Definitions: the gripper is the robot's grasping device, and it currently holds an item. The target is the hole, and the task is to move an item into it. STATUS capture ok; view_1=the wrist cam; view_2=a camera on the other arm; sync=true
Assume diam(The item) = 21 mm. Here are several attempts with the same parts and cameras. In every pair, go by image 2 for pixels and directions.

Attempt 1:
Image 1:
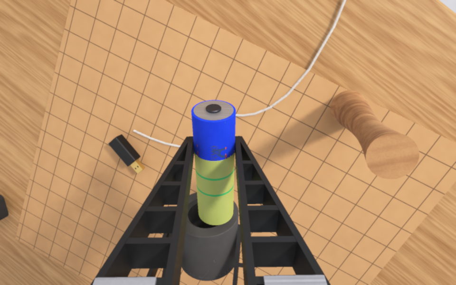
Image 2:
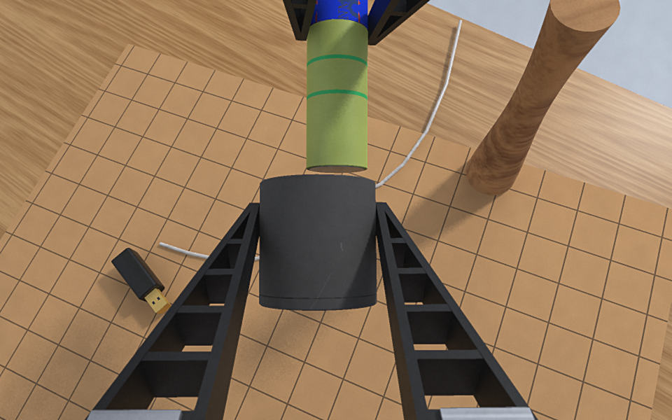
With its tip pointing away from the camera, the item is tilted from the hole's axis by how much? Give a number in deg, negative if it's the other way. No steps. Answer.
3

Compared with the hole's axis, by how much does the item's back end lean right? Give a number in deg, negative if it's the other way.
1

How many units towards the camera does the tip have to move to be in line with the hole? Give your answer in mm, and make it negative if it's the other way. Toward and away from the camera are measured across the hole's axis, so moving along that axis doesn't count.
-3.4
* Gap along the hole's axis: 4.1 mm

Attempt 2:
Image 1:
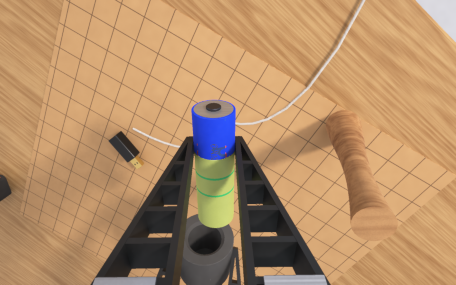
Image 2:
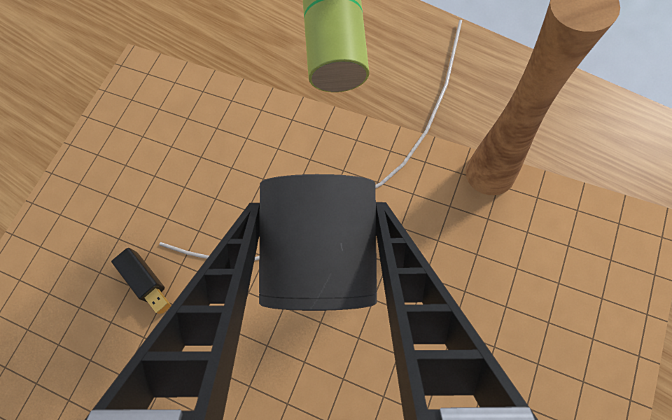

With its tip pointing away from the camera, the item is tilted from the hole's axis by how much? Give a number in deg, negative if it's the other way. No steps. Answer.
-10

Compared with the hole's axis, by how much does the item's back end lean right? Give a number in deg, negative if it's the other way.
-4

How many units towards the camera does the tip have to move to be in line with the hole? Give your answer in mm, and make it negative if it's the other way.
-5.1
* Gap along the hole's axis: 36.0 mm

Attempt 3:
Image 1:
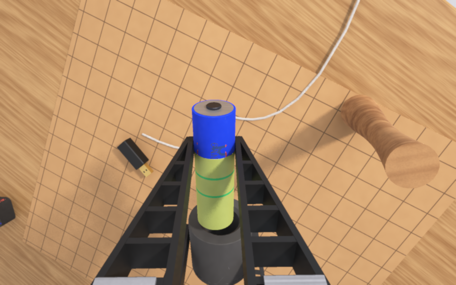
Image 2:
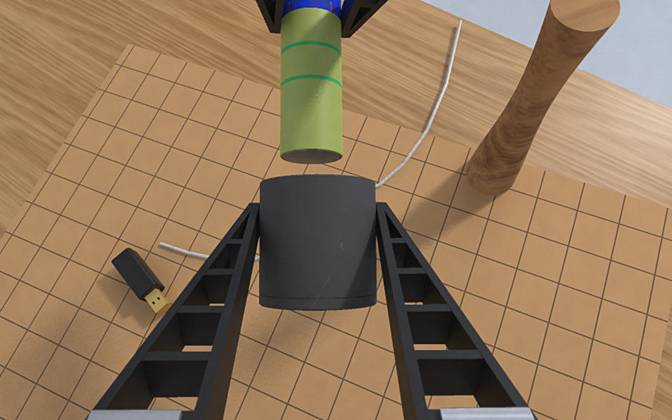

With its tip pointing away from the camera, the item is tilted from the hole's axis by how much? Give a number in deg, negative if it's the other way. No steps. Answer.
-2

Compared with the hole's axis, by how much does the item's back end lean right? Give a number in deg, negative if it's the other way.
0

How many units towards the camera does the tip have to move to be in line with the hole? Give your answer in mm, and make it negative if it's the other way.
-6.8
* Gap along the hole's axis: 7.7 mm

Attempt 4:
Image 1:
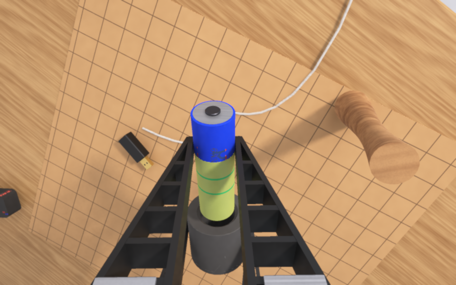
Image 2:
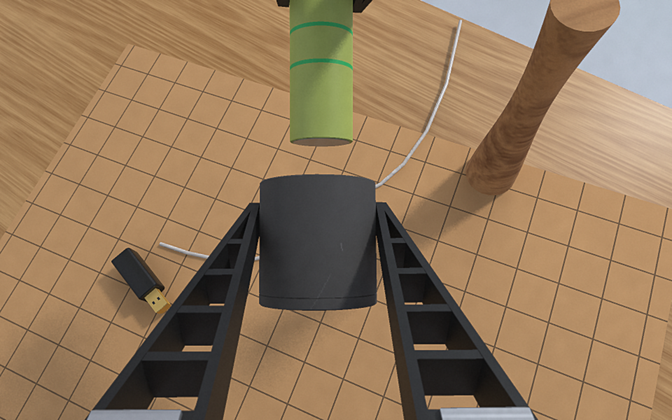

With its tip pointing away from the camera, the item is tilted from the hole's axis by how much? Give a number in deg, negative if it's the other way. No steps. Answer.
5

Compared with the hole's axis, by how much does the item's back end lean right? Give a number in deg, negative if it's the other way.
0

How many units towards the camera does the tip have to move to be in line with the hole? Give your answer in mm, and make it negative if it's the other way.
-8.2
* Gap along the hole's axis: 12.4 mm

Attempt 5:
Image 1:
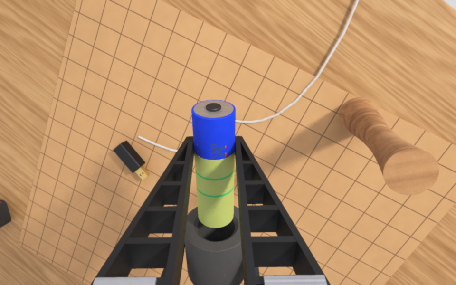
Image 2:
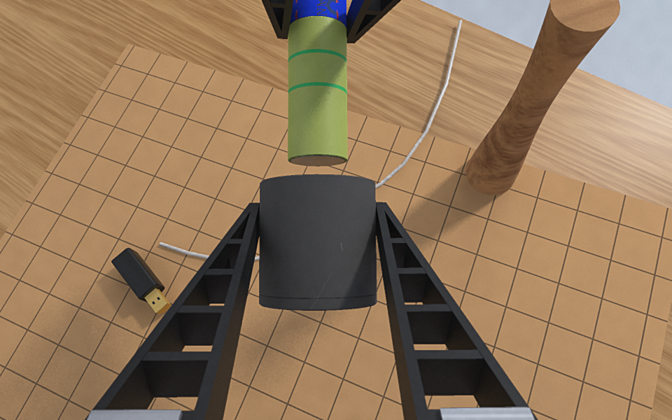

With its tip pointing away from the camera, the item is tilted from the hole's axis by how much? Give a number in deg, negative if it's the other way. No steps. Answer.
0

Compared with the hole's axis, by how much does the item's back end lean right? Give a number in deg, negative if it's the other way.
0

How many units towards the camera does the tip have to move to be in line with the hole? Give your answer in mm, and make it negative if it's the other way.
0.0
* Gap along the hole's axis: 7.8 mm
